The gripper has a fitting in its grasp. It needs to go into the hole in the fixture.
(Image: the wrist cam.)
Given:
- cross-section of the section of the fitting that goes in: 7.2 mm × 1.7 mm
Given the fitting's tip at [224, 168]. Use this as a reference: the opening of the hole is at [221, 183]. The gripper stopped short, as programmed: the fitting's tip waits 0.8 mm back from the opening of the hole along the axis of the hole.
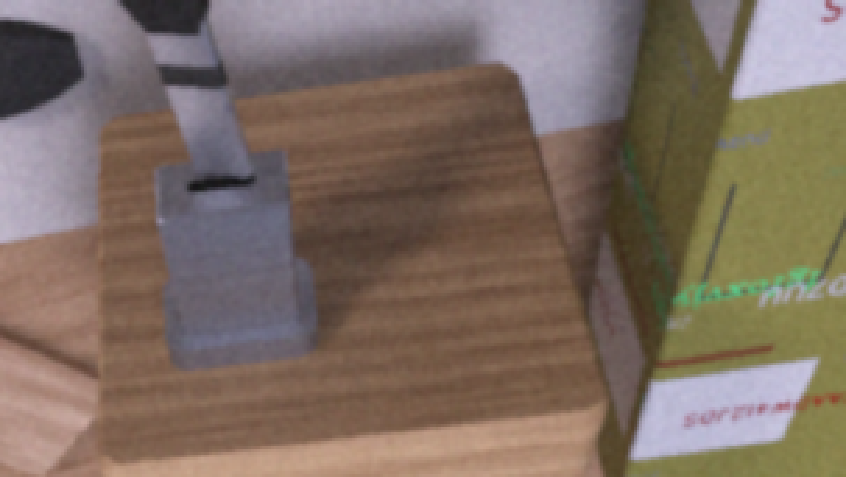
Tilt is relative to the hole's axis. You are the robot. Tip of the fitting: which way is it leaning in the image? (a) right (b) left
a
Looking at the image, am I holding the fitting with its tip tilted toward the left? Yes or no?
No
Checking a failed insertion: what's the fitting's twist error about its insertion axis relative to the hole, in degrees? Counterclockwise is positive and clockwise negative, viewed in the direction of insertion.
-29°
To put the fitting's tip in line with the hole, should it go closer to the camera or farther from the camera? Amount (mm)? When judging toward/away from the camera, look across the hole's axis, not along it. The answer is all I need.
1.2 mm closer
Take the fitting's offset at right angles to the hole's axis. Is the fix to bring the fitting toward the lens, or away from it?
Toward the lens, 1.2 mm.
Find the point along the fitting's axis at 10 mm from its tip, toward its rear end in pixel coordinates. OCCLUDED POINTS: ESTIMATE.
[196, 84]
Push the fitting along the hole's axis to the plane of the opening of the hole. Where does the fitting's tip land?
[225, 174]
